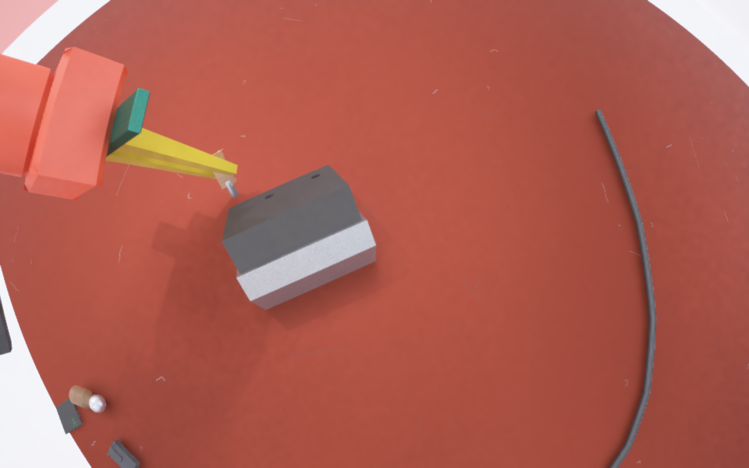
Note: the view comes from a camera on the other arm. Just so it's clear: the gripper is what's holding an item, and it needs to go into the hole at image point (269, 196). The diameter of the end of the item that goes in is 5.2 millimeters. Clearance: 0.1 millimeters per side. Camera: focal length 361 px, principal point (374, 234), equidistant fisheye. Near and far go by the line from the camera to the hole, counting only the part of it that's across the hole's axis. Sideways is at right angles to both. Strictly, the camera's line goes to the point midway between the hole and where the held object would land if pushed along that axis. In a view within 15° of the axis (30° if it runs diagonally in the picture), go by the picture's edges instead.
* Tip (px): (235, 195)
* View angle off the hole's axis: 75°
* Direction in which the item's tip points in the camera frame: [0.35, 0.81, 0.47]
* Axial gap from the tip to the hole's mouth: 3.6 mm
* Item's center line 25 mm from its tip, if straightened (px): (219, 160)
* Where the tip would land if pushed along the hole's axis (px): (237, 200)
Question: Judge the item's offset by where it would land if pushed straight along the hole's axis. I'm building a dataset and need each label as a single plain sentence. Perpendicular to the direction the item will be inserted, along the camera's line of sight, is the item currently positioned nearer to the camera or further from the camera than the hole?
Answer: It is positioned further from the camera.
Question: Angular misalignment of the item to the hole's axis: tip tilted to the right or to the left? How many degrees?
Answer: Right, 3°
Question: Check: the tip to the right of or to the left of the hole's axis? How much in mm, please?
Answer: Left, 18.4 mm
